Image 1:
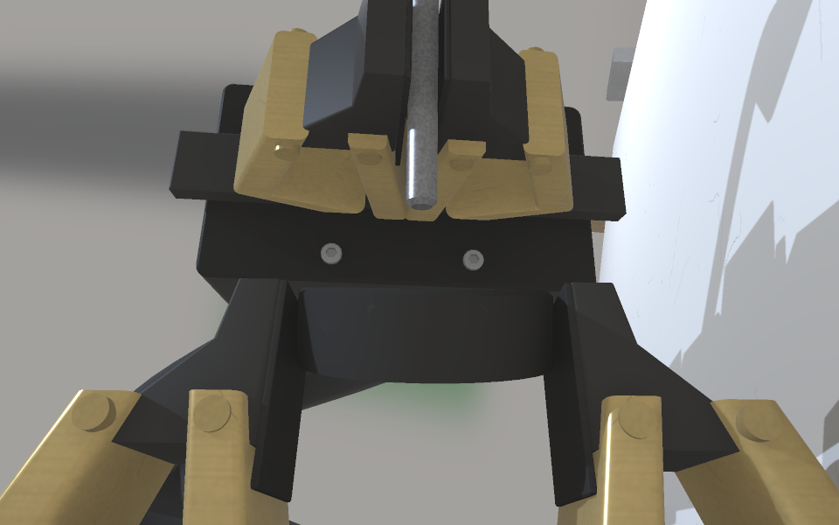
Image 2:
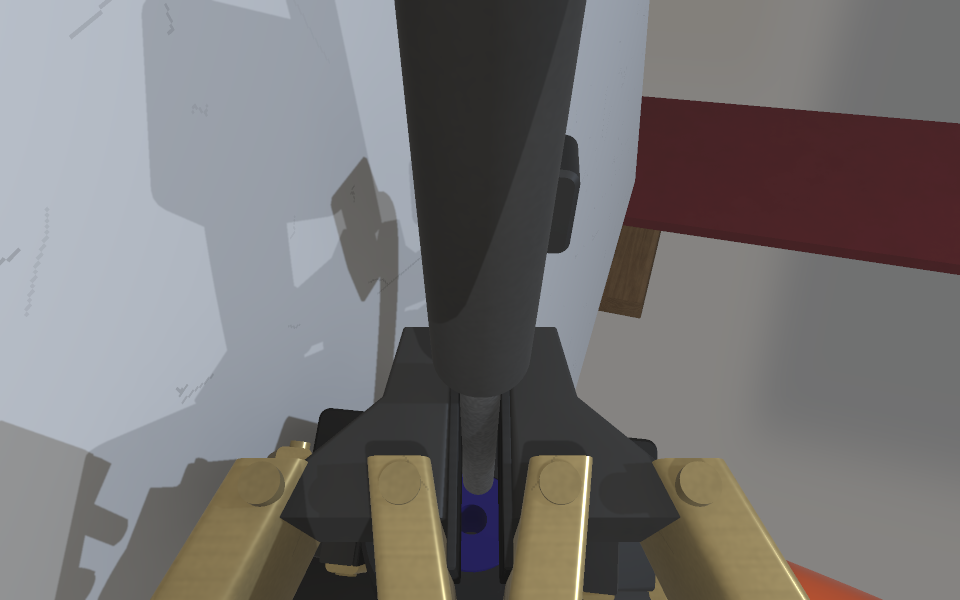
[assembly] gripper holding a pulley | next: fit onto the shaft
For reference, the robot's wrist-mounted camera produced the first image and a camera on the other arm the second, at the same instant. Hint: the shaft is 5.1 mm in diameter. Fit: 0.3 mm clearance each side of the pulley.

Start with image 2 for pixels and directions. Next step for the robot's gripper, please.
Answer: Tilt the pulley's rear end 10° away from the camera, pivoting on its leading end. Shift the pulley 1.1 mm right and 2.7 mm away from the camera. Then guide it straight on.
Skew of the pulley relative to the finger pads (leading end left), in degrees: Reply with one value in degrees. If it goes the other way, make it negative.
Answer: 0
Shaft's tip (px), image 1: [421, 207]
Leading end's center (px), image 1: [425, 289]
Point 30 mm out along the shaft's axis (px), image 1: [418, 397]
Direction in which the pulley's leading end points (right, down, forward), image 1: [0.01, -1.00, 0.05]
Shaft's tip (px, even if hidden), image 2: [478, 481]
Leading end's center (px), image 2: [471, 519]
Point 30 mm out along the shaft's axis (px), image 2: [476, 528]
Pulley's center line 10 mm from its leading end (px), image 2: [470, 542]
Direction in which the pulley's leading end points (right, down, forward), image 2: [0.02, -0.70, -0.72]
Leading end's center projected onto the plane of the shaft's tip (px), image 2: [471, 497]
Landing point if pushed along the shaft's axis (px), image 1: [426, 212]
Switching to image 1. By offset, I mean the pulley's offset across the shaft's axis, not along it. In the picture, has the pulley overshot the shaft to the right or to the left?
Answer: It has overshot to the right.
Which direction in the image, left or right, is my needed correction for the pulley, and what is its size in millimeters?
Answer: Left, 0.8 mm
